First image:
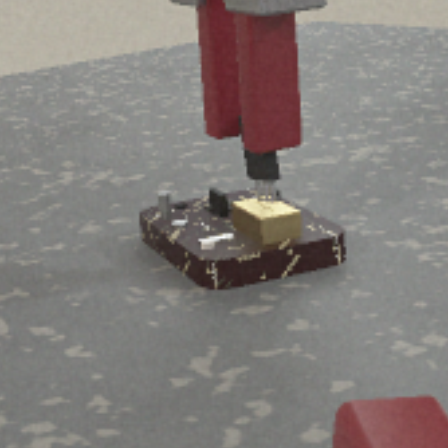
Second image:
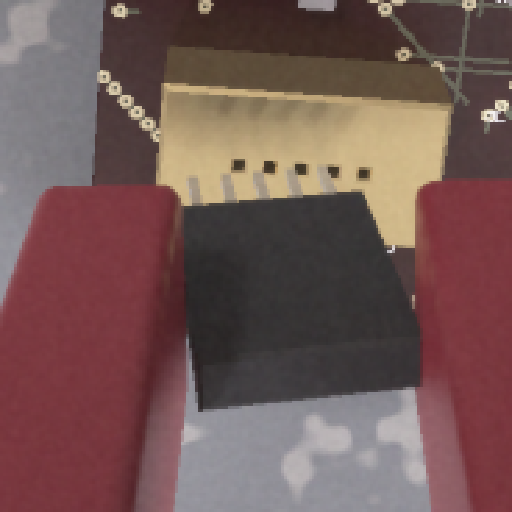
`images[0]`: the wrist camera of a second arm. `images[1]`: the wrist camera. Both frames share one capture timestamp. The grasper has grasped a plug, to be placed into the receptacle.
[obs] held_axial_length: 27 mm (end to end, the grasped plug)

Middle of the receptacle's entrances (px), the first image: [265, 206]
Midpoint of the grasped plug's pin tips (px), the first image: [267, 202]
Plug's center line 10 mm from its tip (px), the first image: [262, 169]
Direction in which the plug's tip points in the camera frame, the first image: [0.18, 0.98, 0.10]
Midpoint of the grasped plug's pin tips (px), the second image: [257, 175]
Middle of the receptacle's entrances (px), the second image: [301, 170]
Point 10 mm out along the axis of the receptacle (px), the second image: [307, 235]
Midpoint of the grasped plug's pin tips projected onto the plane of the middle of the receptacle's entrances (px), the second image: [257, 161]
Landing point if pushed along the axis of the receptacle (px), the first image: [268, 209]

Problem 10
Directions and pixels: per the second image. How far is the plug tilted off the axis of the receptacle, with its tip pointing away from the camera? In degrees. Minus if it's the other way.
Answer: 1

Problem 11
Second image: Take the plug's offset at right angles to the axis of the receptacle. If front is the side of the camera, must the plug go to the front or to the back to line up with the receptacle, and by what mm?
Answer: To the back, 1.0 mm.

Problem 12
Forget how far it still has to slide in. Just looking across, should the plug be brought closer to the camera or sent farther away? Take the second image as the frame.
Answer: farther away

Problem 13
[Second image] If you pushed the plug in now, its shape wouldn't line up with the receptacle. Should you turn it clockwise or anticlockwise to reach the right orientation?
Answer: Turn it clockwise.

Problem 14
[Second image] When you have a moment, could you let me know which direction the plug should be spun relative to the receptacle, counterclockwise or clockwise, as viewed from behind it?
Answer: Clockwise

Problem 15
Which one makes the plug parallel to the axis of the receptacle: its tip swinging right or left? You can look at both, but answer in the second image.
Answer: Right
